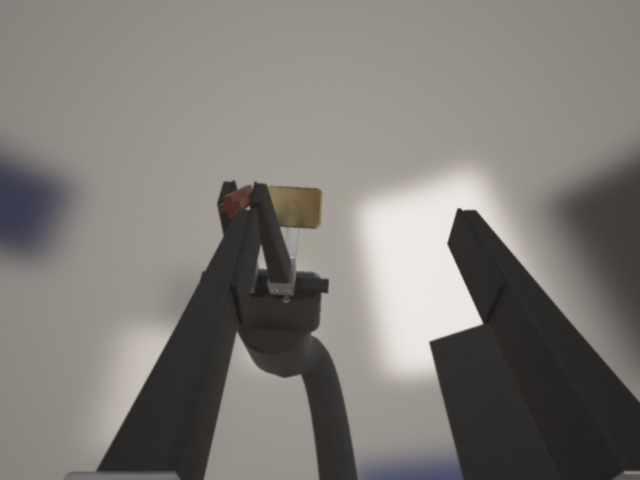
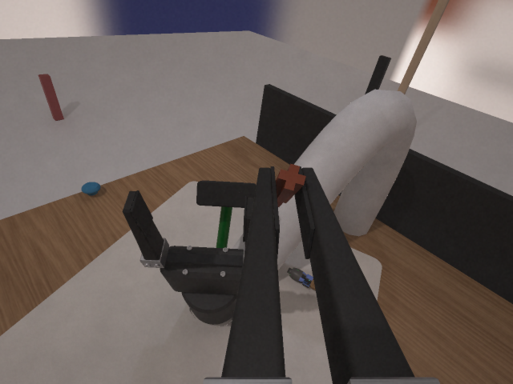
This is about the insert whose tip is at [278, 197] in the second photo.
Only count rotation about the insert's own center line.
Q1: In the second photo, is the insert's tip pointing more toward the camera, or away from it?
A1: away
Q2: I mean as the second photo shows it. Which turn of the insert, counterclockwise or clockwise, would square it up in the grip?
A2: counterclockwise
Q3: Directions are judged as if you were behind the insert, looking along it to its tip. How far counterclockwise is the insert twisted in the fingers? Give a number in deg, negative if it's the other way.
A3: -16
